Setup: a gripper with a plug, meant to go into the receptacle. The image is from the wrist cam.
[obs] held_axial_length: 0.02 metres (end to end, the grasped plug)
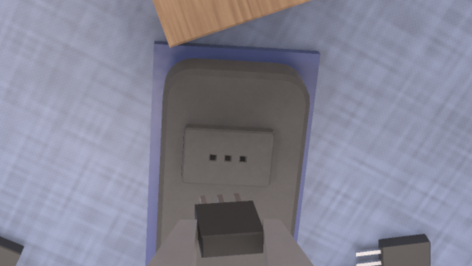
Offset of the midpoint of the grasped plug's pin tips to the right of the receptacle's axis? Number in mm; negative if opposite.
-2.7
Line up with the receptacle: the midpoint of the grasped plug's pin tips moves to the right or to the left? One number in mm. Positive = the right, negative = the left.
+2.7
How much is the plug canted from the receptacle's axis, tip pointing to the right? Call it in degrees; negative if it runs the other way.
-5
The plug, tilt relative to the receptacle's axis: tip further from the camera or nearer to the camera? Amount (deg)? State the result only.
1 degree nearer
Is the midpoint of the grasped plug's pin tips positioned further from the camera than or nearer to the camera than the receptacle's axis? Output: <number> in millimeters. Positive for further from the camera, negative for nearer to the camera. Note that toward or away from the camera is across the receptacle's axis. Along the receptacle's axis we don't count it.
-0.5
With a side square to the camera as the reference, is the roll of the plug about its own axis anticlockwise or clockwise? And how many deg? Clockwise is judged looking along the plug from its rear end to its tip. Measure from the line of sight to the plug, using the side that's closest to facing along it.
14 degrees clockwise
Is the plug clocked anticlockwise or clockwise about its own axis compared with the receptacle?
anticlockwise
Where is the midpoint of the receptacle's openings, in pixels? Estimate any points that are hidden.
x=228, y=158
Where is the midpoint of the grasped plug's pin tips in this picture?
x=219, y=196
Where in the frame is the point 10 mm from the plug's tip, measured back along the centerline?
x=225, y=219
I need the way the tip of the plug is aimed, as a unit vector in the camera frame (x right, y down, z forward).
[-0.14, -0.36, 0.92]
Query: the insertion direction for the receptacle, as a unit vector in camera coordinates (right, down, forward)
[-0.05, -0.36, 0.93]
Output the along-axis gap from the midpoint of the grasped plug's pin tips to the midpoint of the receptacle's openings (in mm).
20.5
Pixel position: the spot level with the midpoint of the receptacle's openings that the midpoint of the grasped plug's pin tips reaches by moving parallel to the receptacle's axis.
x=216, y=157
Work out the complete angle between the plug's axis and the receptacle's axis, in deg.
5
